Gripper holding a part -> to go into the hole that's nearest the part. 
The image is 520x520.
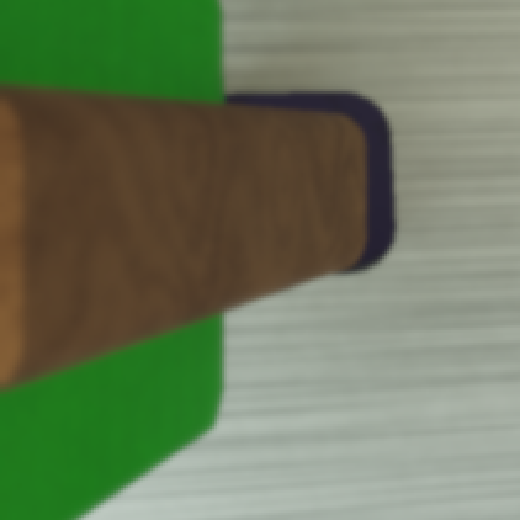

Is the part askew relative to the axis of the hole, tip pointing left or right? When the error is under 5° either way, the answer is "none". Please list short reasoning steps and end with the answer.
Tip at (245, 192)
30 mm back along its center line: (121, 205)
If it were straight, that would be at (153, 279)
The difference has a component of 28.0 px left
At about 20.55 px/mm, that's 28.0 / 20.55 = 1.4 mm
Its tail end leans asin(1.4 / 30) = 3° that way, so its tip points right
Final answer: none
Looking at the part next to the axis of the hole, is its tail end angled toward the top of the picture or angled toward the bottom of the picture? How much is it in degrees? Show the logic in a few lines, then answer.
Tip at (245, 192)
30 mm back along its center line: (121, 205)
If it were straight, that would be at (153, 279)
The difference has a component of 74.5 px toward the top of the picture
At about 18.25 px/mm, that's 74.5 / 18.25 = 4.1 mm
Its tail end leans asin(4.1 / 30) = 8° that way, so its tip points toward the bottom of the picture
Final answer: up, 8°
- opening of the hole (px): (257, 186)
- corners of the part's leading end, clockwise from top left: (132, 123), (356, 123), (356, 260), (132, 263)
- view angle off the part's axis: 12°
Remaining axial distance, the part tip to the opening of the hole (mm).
Unclear when looking along the axis: roughly 0 to 15 mm. A side view would settle it.
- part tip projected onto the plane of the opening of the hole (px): (251, 187)
